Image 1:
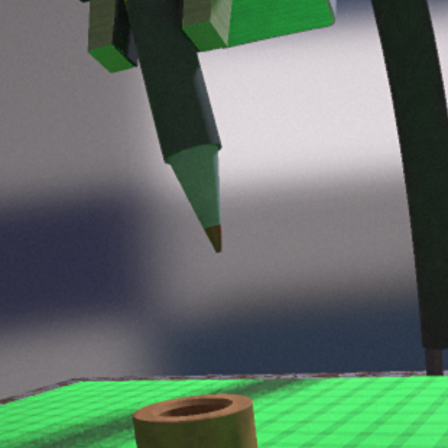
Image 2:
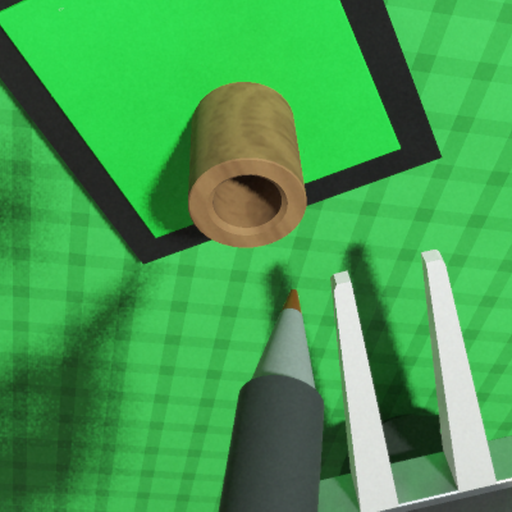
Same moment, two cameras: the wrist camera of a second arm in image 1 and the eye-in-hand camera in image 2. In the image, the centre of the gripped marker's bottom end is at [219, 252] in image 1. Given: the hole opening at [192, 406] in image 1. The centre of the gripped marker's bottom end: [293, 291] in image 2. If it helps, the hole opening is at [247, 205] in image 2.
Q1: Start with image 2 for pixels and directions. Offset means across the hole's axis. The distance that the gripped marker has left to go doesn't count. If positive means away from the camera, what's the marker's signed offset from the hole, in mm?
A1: -9 mm
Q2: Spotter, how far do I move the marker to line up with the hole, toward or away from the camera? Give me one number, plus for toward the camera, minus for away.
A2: -9 mm
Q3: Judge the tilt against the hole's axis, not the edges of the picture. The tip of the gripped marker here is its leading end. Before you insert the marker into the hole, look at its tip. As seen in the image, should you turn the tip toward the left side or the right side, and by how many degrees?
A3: The left side, 10 degrees
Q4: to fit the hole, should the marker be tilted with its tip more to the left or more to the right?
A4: left
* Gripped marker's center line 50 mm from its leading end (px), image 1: [176, 89]
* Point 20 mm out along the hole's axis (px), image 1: [183, 335]
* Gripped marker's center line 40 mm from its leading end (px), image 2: [275, 452]
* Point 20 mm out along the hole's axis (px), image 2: [250, 256]
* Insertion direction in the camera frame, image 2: [-0.03, -0.58, 0.82]
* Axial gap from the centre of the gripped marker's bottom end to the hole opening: 42 mm
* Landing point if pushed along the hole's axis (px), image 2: [280, 177]
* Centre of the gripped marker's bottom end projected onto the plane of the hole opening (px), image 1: [235, 397]
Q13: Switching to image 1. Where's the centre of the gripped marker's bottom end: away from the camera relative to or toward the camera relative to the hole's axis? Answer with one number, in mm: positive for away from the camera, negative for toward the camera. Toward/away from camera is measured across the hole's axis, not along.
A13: 6
